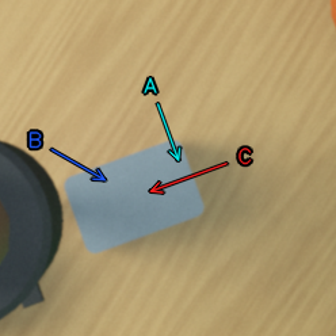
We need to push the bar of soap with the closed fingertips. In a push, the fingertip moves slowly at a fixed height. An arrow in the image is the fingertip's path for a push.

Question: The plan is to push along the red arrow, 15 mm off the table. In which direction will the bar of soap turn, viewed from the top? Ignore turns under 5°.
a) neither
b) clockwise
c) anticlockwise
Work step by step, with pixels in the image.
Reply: The push goes from (226, 163) to (151, 191).
In the image, it goes mostly left.
The center of mass is at (133, 196).
The push's line passes through the center of mass.
Pushing left, through the center of mass, slides it with almost no turn.
Answer: a
